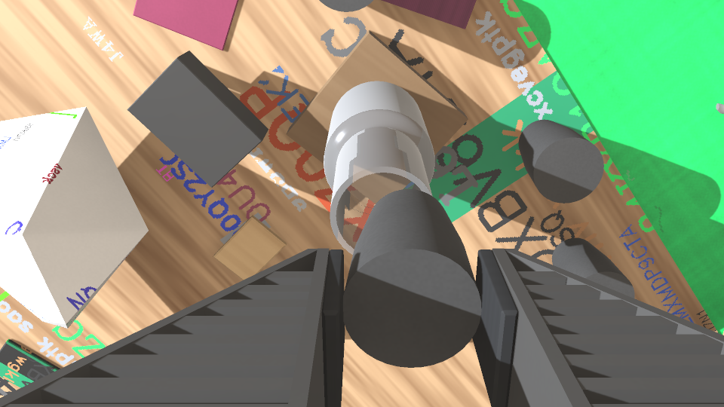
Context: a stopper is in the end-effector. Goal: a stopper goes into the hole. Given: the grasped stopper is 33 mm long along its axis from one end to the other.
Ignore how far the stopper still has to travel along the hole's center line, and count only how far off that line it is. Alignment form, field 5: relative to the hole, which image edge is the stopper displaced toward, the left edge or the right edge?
Right edge
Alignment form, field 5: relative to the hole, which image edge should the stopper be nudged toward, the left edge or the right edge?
Left edge
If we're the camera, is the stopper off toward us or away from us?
toward us
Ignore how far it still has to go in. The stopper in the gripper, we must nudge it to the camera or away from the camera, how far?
Away from the camera, 2.9 mm.
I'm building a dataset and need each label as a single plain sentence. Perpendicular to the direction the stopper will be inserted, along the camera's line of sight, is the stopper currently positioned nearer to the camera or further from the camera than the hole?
It is positioned nearer to the camera.
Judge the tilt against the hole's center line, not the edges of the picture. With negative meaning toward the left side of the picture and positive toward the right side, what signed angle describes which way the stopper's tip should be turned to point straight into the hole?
-3°
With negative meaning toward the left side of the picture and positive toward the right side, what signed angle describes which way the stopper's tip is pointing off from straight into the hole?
+3°
